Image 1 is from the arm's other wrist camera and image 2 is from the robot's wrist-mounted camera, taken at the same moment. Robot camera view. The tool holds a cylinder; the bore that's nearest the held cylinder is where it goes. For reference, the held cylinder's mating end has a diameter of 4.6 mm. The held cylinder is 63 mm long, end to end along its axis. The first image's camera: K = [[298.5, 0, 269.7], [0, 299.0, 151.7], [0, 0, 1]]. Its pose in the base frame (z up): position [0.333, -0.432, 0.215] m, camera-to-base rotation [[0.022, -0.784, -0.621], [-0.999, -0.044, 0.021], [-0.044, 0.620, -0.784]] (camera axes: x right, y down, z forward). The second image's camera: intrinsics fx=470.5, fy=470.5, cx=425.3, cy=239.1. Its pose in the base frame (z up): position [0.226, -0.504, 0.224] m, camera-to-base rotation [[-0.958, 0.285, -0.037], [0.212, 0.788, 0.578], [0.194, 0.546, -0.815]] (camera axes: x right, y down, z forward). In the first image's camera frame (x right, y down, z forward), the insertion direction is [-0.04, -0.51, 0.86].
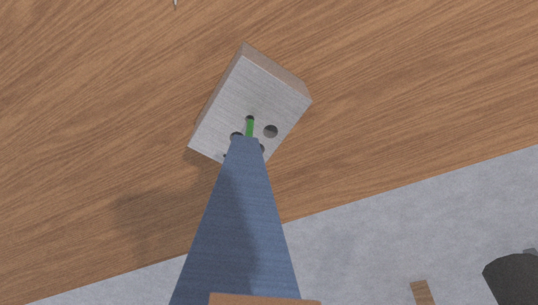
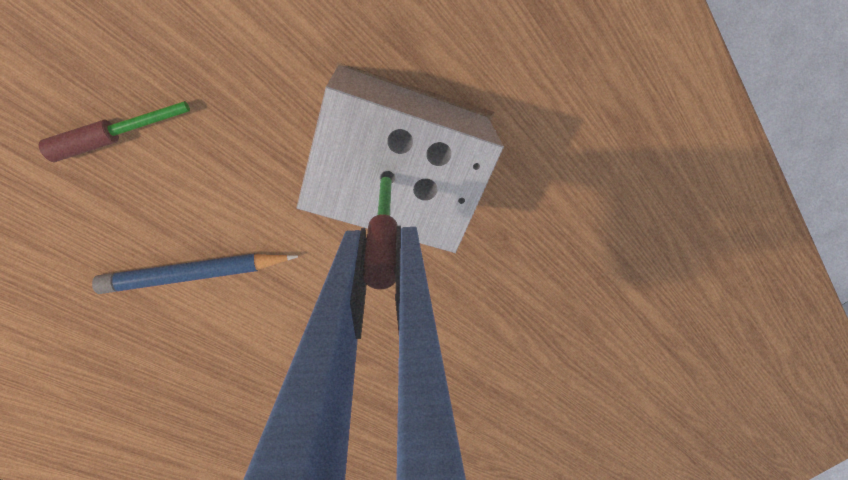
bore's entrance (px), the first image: (249, 119)
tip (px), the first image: (250, 122)
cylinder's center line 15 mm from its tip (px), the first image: (249, 132)
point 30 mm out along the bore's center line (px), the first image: (249, 141)
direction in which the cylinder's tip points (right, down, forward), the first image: [0.00, -0.50, 0.87]
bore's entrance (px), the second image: (387, 178)
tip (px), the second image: (385, 181)
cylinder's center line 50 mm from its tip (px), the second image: (381, 252)
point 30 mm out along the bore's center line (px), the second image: (385, 211)
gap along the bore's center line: 0.0051 m
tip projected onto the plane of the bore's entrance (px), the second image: (386, 176)
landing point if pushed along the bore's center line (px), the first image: (250, 118)
